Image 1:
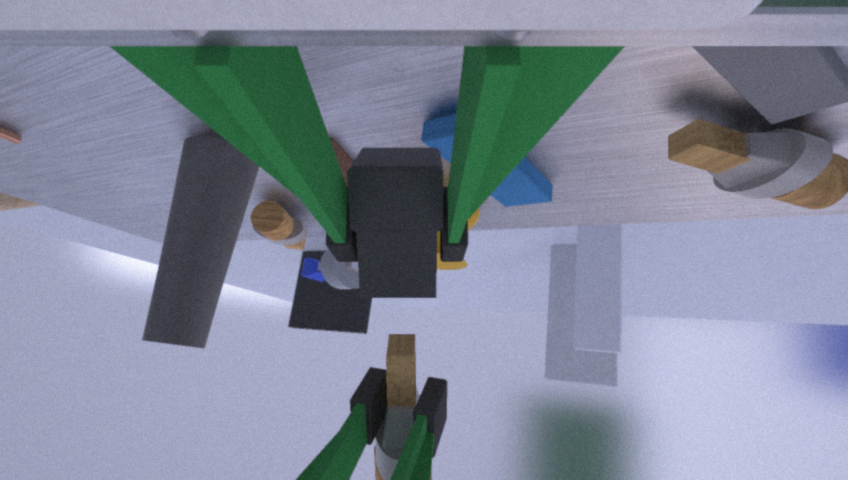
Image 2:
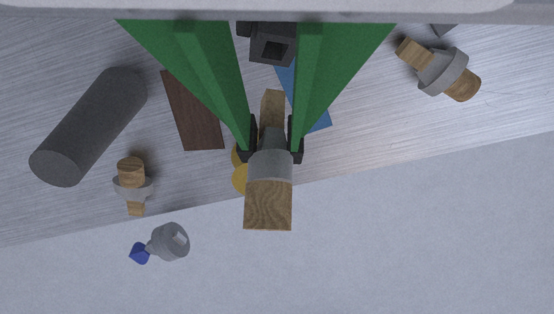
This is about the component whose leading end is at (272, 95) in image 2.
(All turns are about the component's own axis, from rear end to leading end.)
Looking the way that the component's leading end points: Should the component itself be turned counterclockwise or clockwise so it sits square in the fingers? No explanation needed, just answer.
Counterclockwise
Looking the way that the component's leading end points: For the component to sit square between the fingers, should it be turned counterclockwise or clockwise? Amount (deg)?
15.0° counterclockwise
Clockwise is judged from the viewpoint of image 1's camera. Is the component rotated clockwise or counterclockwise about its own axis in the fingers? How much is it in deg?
15.0° counterclockwise
